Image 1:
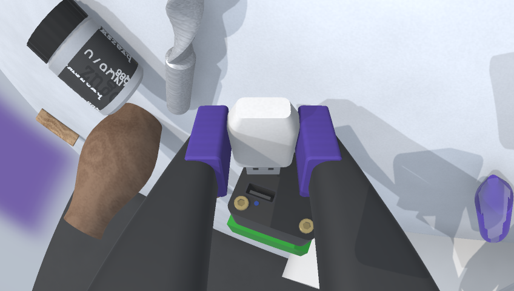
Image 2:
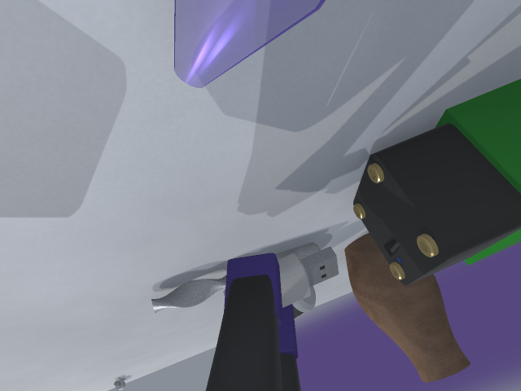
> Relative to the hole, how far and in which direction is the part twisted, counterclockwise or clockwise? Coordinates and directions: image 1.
It's twisted 20° counterclockwise.
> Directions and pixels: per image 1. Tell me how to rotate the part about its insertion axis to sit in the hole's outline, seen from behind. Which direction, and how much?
Clockwise, 20 degrees
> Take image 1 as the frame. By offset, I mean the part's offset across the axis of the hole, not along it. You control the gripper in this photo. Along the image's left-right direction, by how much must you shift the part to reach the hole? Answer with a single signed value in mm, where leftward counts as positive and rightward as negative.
+1.1 mm
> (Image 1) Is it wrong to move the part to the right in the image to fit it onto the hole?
Yes
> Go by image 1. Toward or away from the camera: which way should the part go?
Toward the camera
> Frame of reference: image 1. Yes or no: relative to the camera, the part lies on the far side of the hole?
Yes
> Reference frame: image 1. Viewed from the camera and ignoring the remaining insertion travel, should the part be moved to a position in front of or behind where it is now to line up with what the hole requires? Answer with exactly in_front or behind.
in_front
